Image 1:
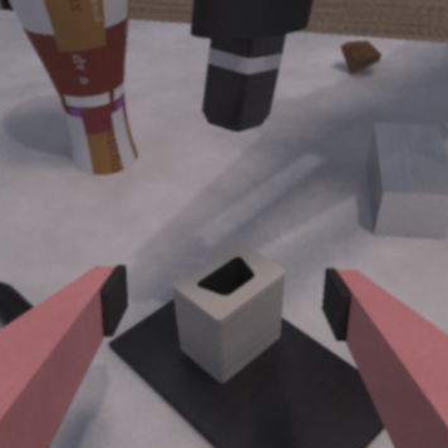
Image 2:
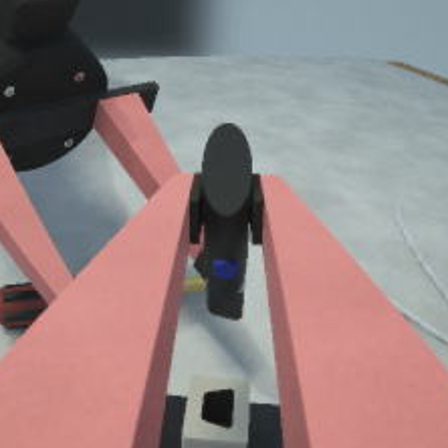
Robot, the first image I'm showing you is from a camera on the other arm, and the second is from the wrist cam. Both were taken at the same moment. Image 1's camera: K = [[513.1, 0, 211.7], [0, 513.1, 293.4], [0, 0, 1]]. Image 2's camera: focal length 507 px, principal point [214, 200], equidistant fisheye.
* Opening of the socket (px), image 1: [229, 277]
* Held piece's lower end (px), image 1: [238, 122]
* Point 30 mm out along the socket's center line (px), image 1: [227, 198]
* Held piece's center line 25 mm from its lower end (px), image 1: [257, 10]
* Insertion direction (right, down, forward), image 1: [0.04, 0.70, 0.71]
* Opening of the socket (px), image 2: [217, 407]
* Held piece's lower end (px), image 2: [224, 301]
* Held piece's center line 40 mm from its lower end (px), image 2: [226, 189]
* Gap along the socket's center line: 51.6 mm
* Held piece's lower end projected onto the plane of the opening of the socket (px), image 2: [213, 413]
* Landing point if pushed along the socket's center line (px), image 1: [239, 274]
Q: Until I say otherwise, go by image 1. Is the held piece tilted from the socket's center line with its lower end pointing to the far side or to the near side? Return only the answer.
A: Near side
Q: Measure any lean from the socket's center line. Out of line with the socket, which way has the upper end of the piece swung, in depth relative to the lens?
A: Away from the lens
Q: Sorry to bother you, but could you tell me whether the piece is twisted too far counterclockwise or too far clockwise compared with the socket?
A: Counterclockwise
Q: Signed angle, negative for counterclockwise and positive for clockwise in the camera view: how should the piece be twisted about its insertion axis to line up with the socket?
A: 3°
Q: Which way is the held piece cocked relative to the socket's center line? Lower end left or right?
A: Left
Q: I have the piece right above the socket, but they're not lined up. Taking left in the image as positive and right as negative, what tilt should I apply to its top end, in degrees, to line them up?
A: 10°
